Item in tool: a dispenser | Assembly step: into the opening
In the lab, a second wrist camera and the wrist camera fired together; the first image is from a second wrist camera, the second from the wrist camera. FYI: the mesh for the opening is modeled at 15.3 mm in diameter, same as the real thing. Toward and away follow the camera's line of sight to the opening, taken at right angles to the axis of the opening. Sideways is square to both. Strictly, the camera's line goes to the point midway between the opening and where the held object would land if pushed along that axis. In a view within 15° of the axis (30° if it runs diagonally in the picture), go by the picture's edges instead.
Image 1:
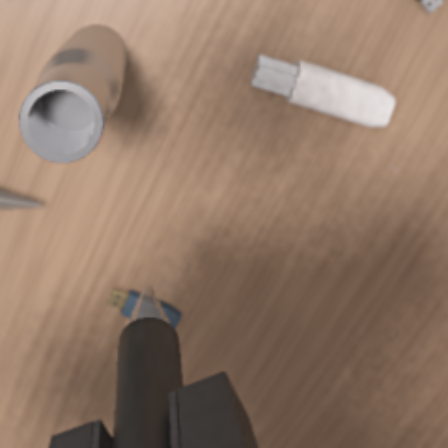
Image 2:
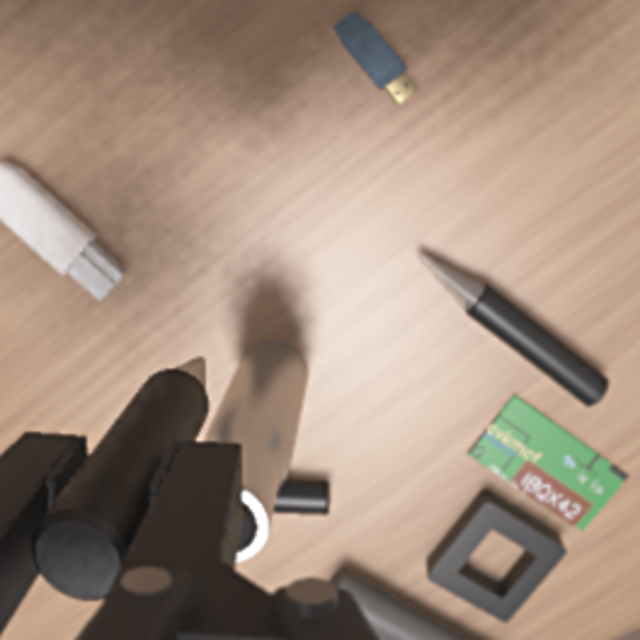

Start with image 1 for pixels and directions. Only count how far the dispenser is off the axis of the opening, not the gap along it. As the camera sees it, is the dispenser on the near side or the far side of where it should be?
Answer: the far side
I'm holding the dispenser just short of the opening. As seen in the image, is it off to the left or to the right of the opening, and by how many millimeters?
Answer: To the right, 25.9 mm
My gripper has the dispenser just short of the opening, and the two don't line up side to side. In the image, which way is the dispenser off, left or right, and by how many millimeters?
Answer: Right, 25.9 mm
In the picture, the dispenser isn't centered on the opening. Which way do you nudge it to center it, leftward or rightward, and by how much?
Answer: Leftward, 25.9 mm
